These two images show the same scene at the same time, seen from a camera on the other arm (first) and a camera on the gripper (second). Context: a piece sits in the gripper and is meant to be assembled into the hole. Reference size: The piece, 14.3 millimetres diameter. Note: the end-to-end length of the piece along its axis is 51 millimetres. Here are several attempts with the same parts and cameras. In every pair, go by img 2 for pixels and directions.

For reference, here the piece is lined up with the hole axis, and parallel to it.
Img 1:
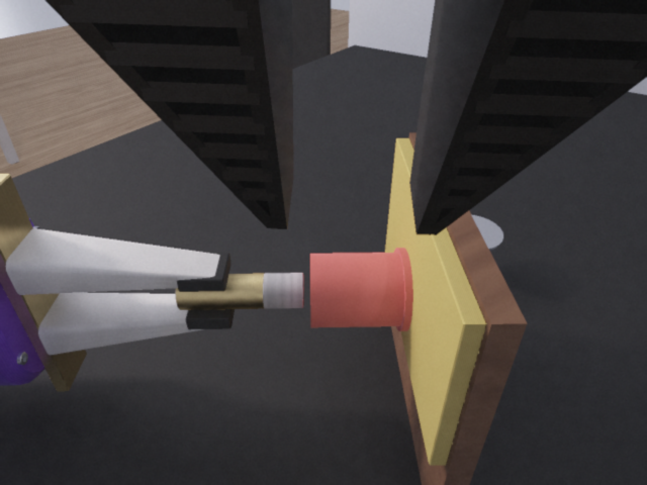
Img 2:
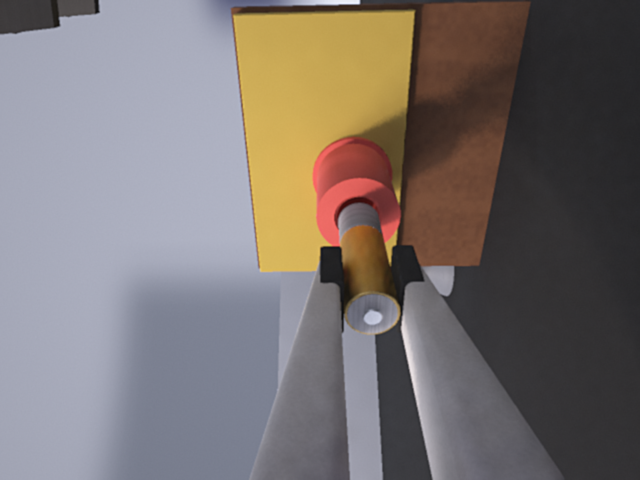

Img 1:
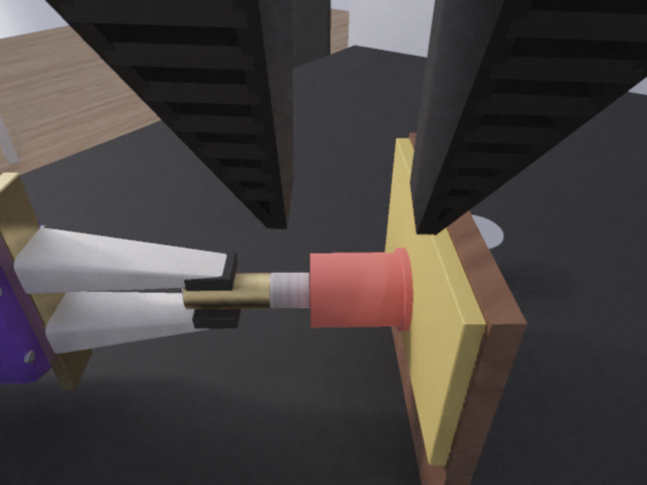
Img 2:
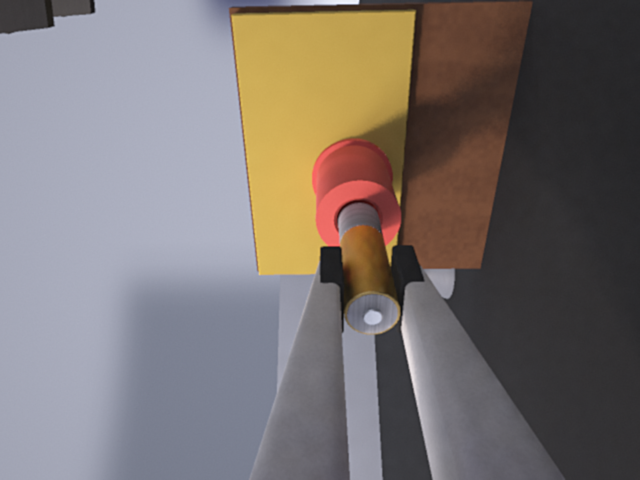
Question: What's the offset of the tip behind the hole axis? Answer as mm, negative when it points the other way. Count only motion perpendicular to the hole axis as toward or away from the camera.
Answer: 0
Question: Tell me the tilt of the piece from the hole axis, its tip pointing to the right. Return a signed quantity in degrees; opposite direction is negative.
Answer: 0.1
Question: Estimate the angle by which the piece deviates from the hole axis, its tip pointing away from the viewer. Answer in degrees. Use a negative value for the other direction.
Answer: -0.1
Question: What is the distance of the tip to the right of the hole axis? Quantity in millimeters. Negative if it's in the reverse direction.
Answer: 0
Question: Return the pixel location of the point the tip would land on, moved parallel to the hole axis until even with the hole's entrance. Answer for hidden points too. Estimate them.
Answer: (358, 220)
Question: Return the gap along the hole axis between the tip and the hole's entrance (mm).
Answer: 0 mm

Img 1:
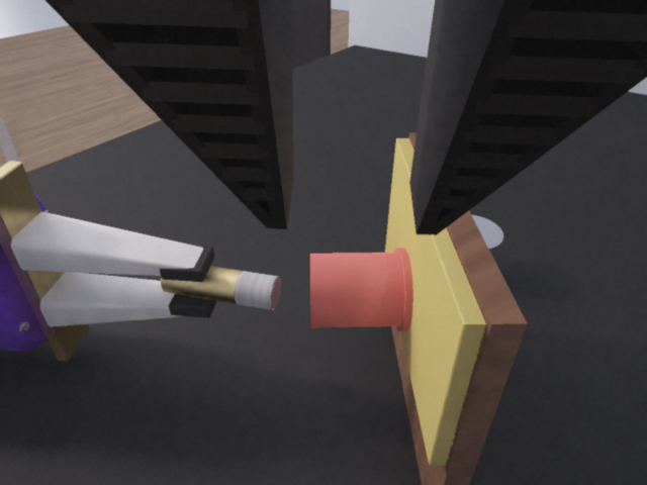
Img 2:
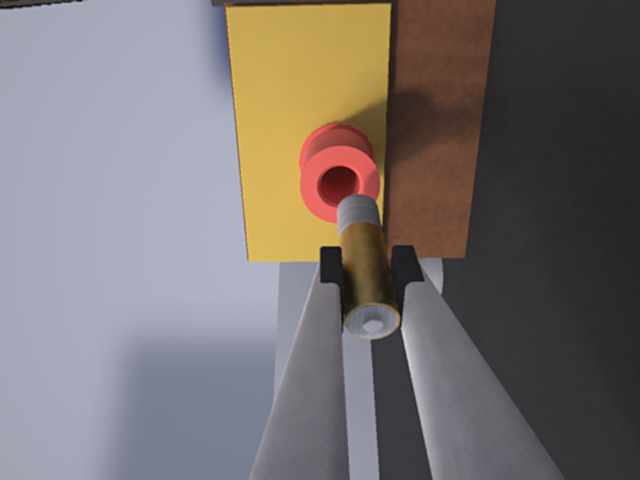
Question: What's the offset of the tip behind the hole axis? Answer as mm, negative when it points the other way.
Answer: 5
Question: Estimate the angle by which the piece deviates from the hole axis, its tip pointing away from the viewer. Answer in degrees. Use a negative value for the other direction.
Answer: -15.4
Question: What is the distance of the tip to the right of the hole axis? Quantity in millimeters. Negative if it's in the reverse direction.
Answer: 5
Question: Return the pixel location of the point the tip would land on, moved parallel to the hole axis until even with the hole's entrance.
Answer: (354, 197)
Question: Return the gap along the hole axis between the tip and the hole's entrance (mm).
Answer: 14 mm

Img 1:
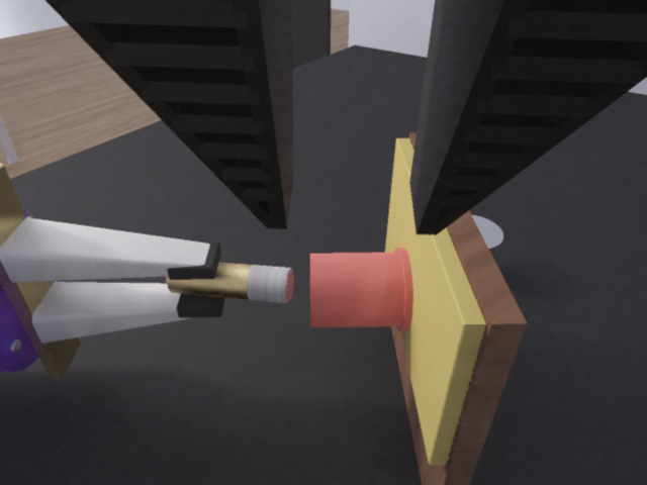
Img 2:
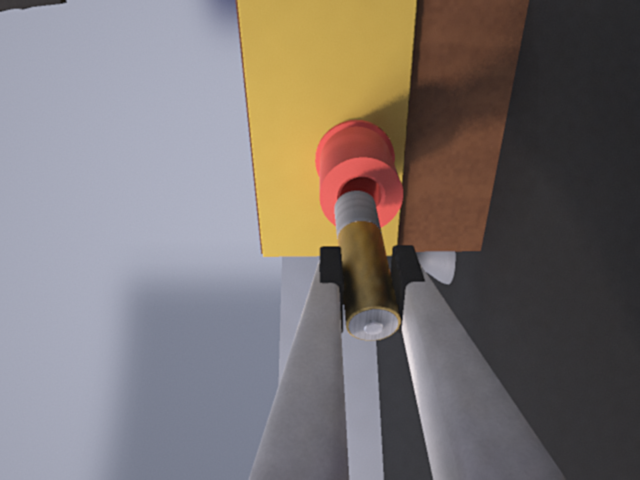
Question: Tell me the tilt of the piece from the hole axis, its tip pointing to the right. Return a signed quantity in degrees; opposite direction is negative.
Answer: -0.4
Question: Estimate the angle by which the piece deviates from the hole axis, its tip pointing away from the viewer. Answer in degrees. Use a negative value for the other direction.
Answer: -11.2
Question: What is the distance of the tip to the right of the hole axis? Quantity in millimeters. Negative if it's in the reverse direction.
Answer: -3
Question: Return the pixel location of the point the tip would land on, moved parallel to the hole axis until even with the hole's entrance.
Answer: (353, 197)
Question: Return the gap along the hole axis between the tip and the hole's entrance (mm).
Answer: 8 mm
